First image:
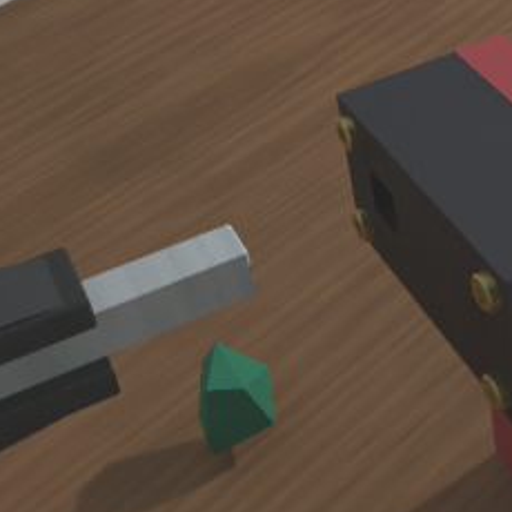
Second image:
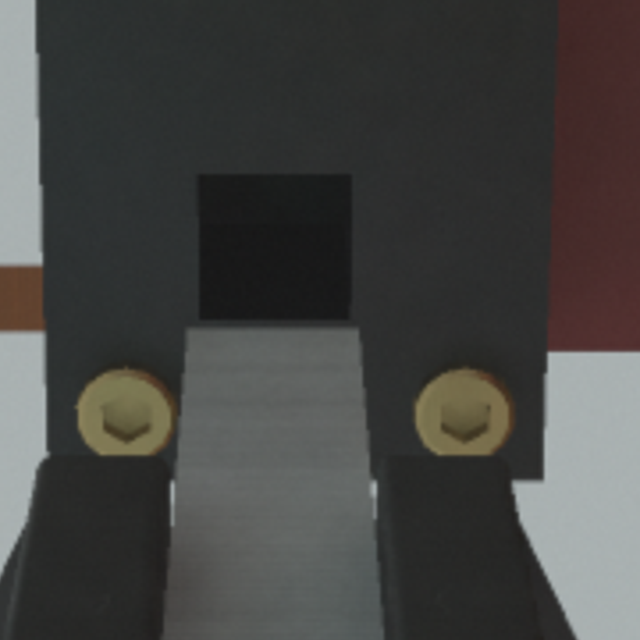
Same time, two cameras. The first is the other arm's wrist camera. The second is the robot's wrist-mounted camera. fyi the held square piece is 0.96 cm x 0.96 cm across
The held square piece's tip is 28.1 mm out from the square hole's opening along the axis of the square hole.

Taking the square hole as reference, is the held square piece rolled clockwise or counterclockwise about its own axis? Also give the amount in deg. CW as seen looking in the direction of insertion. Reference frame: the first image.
0°
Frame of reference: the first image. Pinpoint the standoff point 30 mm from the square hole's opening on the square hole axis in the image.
(234,262)
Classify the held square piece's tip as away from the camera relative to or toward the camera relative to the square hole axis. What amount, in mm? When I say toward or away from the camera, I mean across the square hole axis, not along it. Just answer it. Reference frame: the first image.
toward, 0.1 mm
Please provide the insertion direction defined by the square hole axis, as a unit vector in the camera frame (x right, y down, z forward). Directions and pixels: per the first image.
[0.88, -0.34, 0.34]
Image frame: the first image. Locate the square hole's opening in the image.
(383,202)
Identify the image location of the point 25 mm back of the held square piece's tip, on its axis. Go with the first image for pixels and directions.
(109,312)
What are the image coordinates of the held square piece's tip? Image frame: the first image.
(244,258)
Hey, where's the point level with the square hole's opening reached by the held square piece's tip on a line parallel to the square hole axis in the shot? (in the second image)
(273,247)
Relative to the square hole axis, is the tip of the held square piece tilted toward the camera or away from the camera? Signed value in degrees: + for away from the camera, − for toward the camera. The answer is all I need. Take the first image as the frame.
0
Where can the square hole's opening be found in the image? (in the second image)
(275,248)
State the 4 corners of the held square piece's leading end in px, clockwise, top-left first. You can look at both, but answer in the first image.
(231,227), (248,253), (256,289), (240,263)
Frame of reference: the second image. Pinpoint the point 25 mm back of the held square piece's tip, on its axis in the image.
(273,596)
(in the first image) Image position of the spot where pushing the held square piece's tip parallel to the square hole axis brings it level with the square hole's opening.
(383,202)
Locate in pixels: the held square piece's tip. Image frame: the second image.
(273,405)
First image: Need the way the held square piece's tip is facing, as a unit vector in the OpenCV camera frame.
[0.88, -0.34, 0.34]
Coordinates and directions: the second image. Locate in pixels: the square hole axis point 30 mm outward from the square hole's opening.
(275,418)
